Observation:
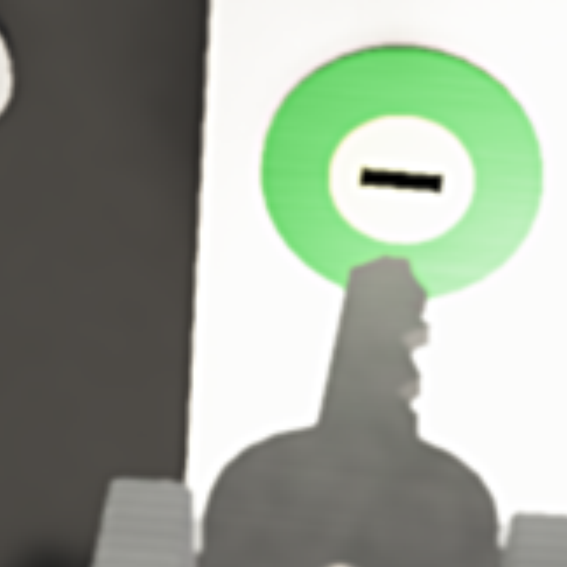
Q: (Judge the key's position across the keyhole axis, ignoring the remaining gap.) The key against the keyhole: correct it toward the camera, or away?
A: away
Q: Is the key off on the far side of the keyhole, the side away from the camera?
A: No
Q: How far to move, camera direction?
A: 3.2 mm away from the camera.
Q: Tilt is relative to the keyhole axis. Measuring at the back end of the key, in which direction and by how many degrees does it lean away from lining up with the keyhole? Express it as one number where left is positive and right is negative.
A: +3°
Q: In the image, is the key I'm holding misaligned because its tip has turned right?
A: Yes
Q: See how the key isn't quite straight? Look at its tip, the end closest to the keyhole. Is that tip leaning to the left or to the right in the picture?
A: Right
